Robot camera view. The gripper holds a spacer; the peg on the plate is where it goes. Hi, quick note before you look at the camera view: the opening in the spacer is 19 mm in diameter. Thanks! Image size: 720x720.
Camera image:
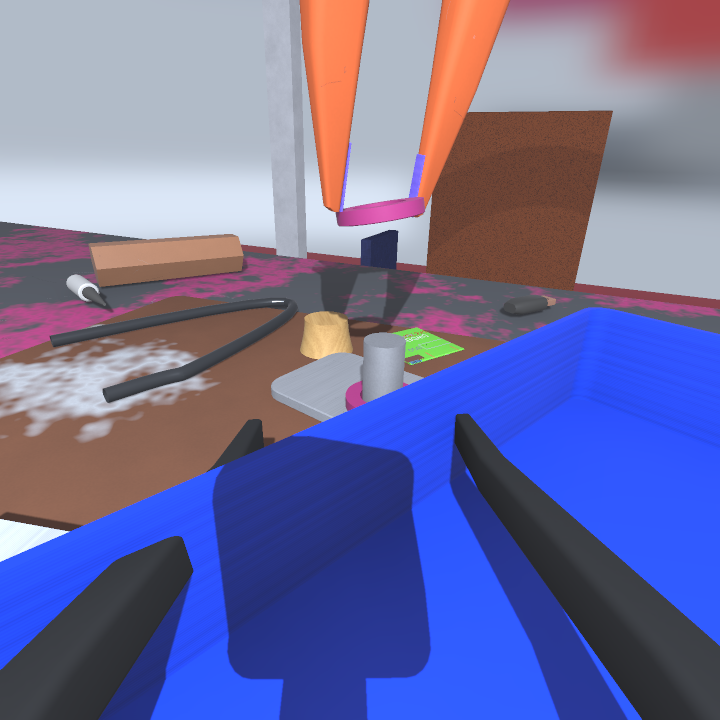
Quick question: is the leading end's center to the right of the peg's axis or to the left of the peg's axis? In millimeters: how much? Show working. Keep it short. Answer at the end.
Leading end at (381, 218), peg at (384, 340)
Gap along the axis ≈ 46.9 mm
Pushed straight on, it lands at (376, 341)
Its miss has a component of 8.2 px to the left
Scale that way ≈ 2.5 px/mm
Offset = 8.2 / 2.5 = 3.3 mm
=> left, 3.3 mm
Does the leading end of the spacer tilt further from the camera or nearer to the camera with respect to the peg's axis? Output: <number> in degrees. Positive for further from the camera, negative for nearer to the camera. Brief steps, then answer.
If it were straight, the spacer would be seen about 83° from end-on
It's seen about 85° from end-on
Its back end leans 85 - 83 = 2° further from the camera, so its leading end points nearer to the camera
=> -2
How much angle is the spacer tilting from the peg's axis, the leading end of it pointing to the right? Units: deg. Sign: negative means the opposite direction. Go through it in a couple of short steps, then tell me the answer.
Leading end at (381, 218)
10 mm back along its center line: (377, 188)
If it were straight, that would be at (382, 188)
The difference has a component of 5.1 px to the left
At about 2.88 px/mm, that's 5.1 / 2.88 = 1.8 mm
Its back end leans asin(1.8 / 10) = 10° that way, so its leading end points to the right
=> 10
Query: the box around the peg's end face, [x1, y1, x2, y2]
[363, 332, 405, 348]
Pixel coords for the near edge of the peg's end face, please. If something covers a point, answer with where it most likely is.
(384, 348)
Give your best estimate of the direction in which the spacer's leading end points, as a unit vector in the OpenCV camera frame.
[0.15, 0.92, 0.37]
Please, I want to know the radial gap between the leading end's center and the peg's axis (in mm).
3.5 mm
